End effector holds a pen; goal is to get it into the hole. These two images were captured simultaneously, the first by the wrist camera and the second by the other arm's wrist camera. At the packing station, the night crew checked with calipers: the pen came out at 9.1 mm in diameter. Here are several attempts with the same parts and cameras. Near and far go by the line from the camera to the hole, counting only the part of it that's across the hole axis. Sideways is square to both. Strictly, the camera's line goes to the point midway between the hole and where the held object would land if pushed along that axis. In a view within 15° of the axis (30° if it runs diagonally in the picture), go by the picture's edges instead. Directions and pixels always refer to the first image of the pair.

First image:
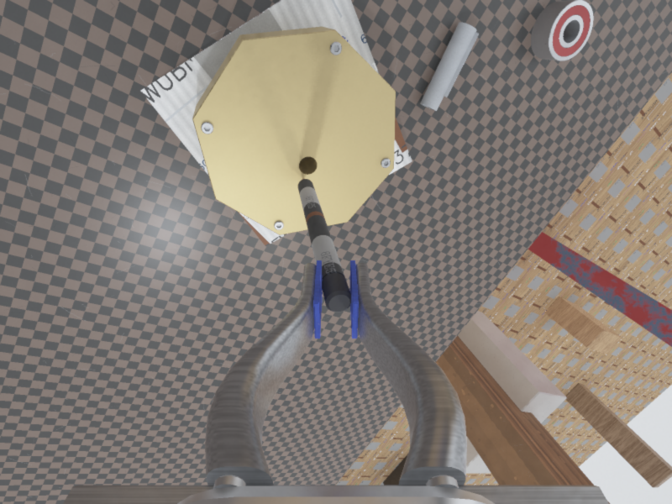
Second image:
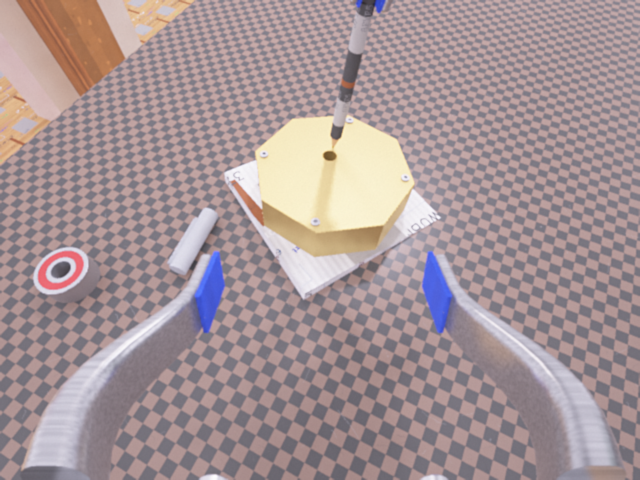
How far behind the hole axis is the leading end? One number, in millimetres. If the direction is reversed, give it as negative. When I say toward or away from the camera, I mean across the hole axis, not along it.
+6.0
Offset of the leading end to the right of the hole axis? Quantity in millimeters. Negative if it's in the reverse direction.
-6.0
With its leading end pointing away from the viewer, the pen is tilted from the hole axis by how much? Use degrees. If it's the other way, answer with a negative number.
+5
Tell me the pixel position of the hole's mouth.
(308, 165)
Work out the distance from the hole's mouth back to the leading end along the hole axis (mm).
0.2 mm

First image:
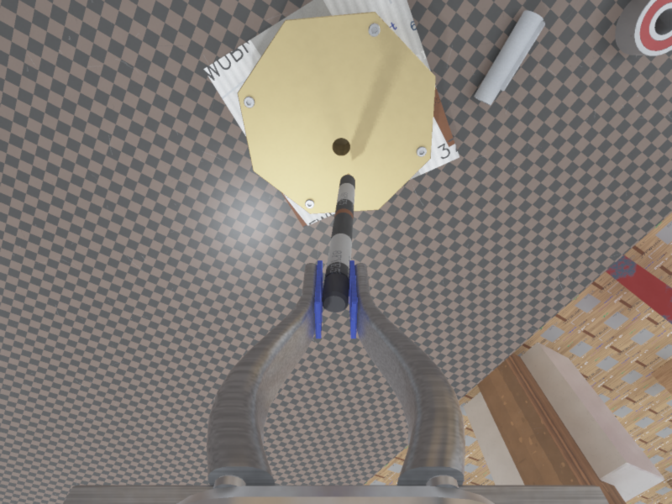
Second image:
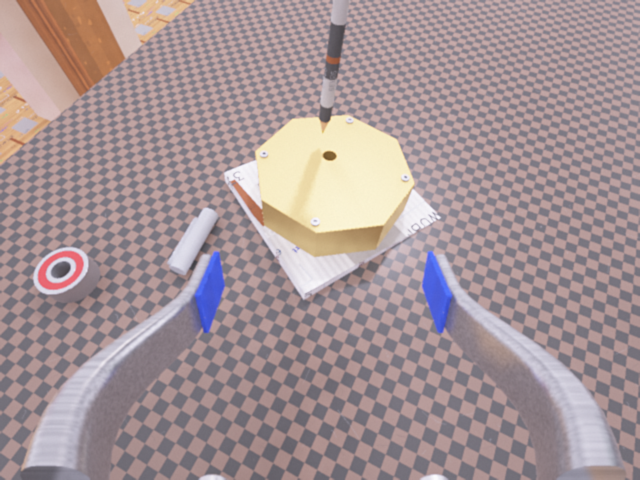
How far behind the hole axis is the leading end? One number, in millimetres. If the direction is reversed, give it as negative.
+13.4
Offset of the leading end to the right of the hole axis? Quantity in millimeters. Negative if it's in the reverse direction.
+4.5
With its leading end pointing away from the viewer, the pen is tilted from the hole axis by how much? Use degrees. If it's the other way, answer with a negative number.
0
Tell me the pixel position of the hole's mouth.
(341, 147)
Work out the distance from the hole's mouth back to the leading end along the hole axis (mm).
10.5 mm

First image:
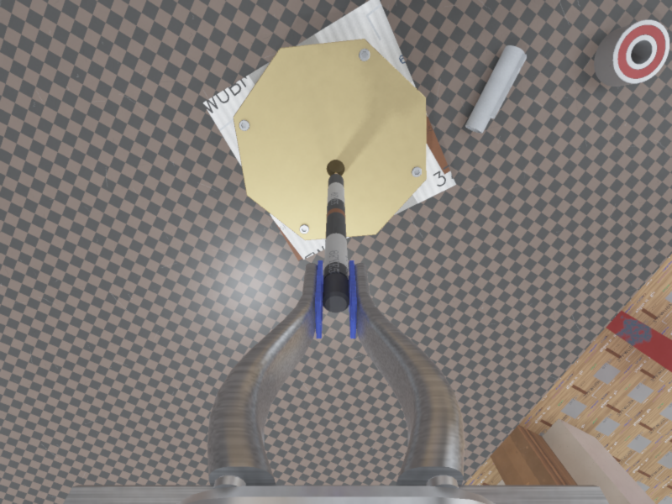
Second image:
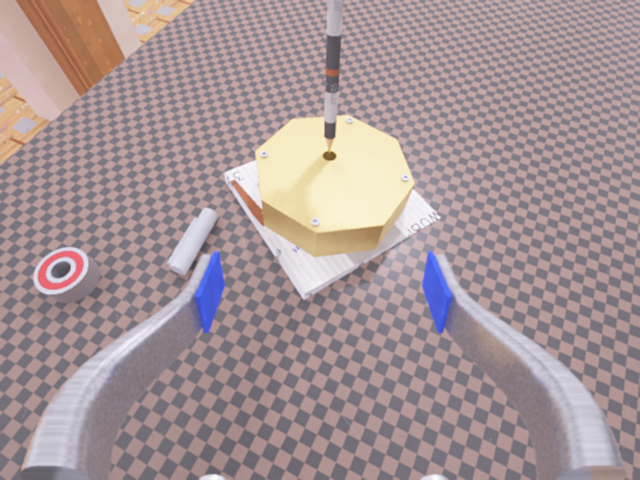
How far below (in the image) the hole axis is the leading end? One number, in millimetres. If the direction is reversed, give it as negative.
+2.3
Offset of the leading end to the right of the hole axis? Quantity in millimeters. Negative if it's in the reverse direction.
+0.2
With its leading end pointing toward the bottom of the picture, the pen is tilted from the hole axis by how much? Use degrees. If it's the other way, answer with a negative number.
-12
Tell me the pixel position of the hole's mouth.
(335, 168)
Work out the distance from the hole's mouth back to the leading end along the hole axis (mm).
1.4 mm

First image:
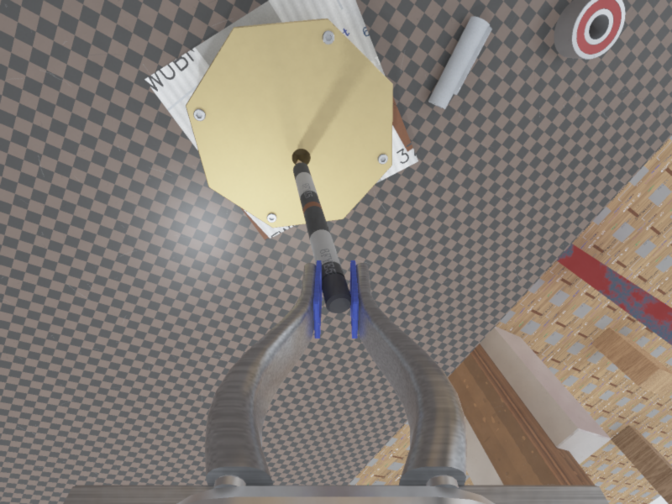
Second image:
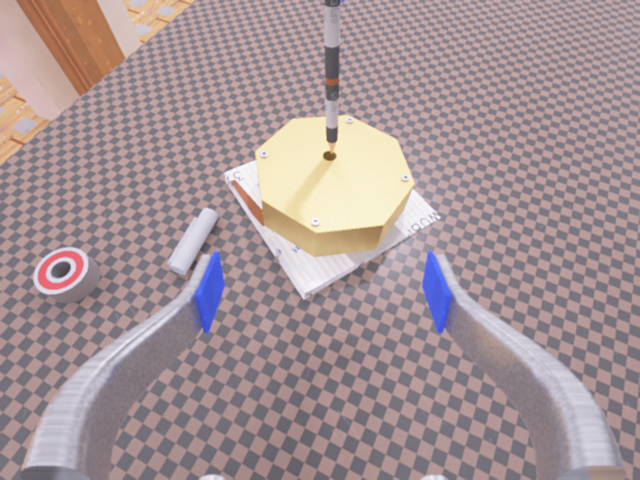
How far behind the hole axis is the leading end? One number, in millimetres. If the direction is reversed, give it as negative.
+1.1
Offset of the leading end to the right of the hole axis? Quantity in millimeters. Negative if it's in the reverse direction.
-2.0
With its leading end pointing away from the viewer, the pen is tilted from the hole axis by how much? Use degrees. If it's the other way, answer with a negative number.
-5
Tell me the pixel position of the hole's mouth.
(301, 157)
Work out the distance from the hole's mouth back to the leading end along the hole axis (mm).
0.8 mm

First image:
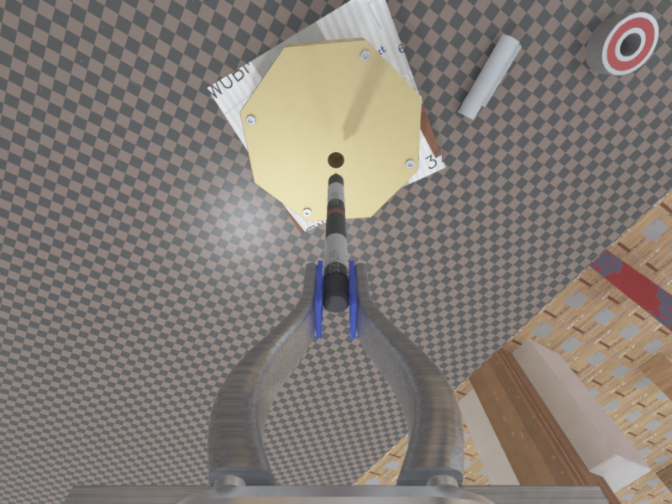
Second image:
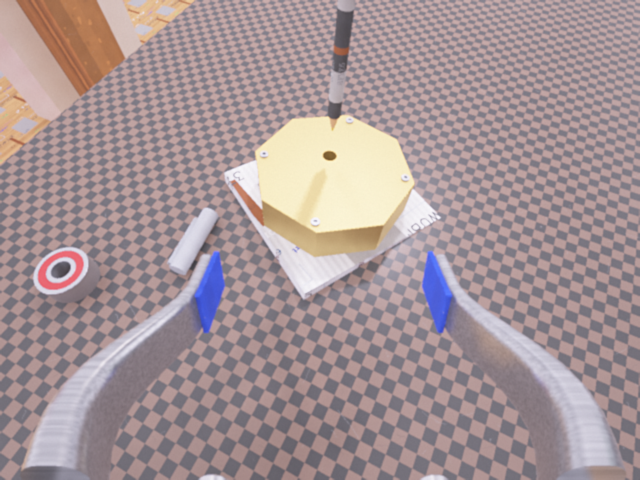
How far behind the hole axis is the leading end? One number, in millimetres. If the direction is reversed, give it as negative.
0.0
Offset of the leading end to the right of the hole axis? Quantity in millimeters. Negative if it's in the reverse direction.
0.0
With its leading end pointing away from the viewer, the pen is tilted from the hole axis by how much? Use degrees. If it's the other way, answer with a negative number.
0
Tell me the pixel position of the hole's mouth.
(335, 160)
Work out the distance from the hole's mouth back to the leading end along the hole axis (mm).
24.4 mm
